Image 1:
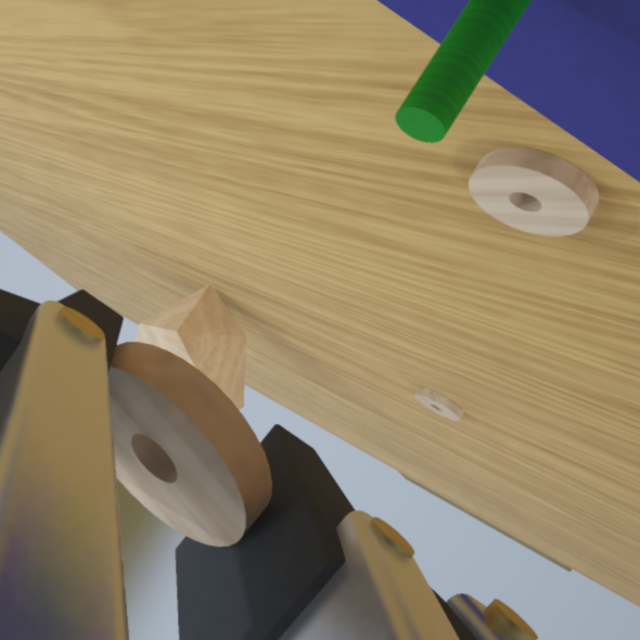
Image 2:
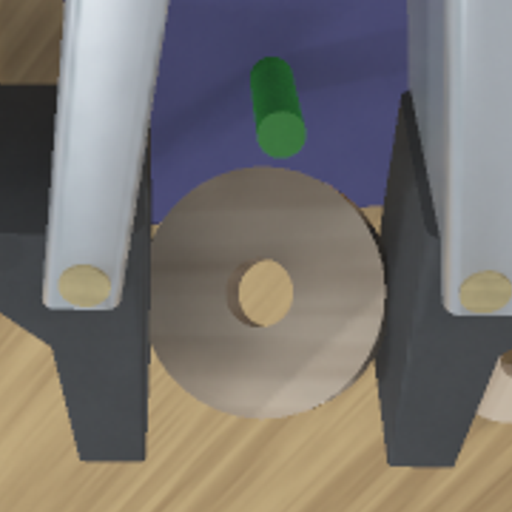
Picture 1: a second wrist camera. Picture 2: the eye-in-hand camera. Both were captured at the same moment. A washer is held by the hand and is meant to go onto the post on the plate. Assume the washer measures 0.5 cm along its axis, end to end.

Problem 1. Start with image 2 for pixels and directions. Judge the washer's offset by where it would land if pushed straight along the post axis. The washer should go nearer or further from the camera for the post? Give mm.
Nearer, 0.6 mm.
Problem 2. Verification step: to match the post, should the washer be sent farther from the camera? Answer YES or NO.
NO
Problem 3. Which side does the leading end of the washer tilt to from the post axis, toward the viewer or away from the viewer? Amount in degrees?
28° away
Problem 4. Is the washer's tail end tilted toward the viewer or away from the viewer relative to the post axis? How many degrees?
28° toward
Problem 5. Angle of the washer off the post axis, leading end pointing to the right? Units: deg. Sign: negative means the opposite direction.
+13
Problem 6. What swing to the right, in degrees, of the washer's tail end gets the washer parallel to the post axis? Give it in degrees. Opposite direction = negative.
+13
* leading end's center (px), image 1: (182, 430)
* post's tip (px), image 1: (419, 125)
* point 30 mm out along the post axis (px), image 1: (296, 316)
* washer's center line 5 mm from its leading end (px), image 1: (154, 457)
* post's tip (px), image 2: (281, 135)
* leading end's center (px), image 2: (271, 293)
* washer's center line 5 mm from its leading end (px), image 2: (259, 292)
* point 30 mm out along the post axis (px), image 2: (296, 214)
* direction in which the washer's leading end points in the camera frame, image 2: [0.32, 0.00, 0.95]
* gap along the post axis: 49.4 mm
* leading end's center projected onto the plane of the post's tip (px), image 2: (253, 144)
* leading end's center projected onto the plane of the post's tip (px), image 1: (390, 110)
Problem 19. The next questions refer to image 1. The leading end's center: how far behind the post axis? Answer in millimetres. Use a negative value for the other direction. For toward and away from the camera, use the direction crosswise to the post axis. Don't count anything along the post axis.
+0.2
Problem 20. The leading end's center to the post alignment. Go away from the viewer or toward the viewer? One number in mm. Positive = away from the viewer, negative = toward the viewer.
-0.2
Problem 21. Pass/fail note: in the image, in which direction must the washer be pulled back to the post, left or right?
Right
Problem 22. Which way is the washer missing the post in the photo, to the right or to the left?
It's missing it to the left.
